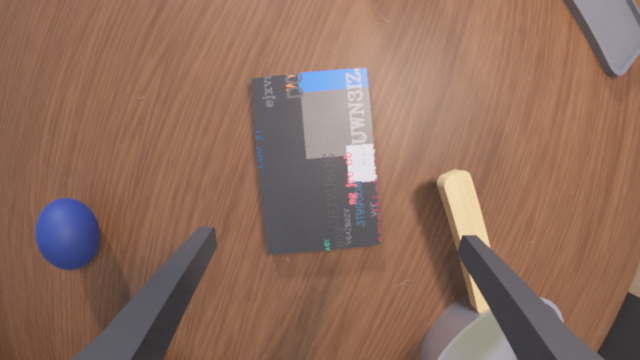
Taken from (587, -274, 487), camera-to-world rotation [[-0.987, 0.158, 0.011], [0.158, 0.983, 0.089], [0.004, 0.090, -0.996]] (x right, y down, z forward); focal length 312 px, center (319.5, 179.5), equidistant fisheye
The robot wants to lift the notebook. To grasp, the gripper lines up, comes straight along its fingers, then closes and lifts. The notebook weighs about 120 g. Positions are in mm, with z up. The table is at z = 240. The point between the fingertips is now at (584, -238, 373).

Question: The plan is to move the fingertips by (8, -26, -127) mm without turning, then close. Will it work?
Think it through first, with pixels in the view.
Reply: Open fingertips: (252, 162) and (377, 167)
Their height above the table: 5 mm
Way in: clear.
The fingers overlap it by 8 mm from their tips.
Width at the pads: 90 mm
Once gripped, the pads press on it about 5° from head-on.
Weight: about 120 g
Center of mass: (316, 161)
The pads can hold that.
Answer: Yes
